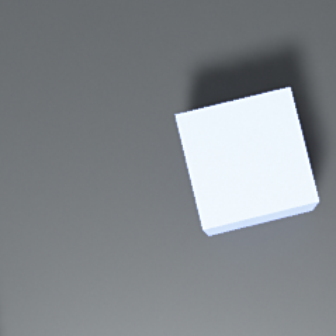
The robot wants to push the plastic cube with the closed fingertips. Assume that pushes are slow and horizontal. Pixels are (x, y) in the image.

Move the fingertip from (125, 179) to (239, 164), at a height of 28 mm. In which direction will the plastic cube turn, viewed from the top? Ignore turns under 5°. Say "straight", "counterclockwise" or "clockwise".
straight
